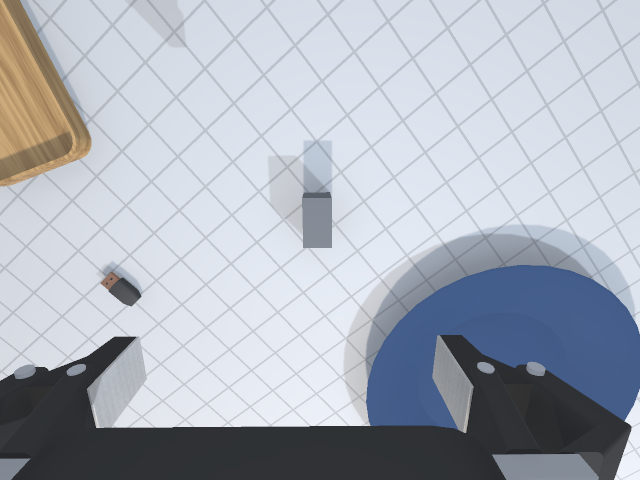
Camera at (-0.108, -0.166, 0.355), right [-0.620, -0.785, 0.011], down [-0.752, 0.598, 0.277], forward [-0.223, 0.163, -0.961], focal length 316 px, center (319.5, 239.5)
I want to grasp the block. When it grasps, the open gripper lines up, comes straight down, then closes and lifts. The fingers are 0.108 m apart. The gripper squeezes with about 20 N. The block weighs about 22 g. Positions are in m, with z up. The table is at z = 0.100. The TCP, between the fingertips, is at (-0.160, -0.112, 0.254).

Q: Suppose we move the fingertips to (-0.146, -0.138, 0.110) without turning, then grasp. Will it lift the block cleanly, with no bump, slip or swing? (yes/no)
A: yes

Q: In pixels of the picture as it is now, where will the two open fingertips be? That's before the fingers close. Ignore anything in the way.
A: (250, 211) and (388, 211)

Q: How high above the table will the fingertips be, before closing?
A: 0.010 m
